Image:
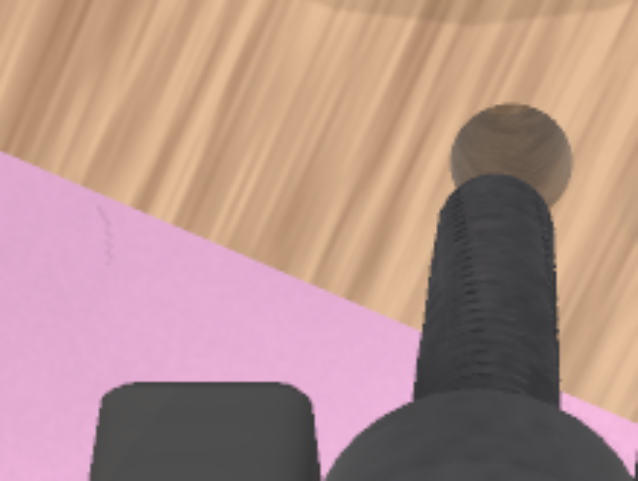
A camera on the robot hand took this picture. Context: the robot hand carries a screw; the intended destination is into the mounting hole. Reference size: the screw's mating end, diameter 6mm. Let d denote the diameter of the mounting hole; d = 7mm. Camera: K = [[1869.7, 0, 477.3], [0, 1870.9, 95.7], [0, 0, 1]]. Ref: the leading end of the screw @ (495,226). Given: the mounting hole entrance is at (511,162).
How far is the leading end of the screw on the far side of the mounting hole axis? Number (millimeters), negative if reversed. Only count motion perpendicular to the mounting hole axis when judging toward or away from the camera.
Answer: -0.1

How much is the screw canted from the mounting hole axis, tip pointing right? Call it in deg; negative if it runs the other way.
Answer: 1.4

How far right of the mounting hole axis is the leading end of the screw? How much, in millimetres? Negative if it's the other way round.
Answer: -1.0

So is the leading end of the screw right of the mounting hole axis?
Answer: No

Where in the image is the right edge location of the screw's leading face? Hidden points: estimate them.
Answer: (552,224)

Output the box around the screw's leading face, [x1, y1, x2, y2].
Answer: [438, 172, 552, 279]

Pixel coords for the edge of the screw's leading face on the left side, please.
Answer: (438,228)

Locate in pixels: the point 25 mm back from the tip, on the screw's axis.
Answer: (485,435)

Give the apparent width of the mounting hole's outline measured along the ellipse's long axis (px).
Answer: 123 px

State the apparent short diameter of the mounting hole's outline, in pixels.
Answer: 117 px

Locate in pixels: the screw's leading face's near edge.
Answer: (493,171)

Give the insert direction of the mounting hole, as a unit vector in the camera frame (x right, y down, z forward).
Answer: [0.00, -0.25, 0.97]

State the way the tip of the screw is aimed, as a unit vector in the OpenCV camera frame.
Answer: [0.03, -0.25, 0.97]

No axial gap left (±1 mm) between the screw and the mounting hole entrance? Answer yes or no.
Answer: No

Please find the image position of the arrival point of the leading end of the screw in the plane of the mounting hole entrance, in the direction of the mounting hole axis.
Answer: (493,161)

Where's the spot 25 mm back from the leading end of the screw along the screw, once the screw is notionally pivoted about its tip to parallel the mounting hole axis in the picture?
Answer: (501,434)
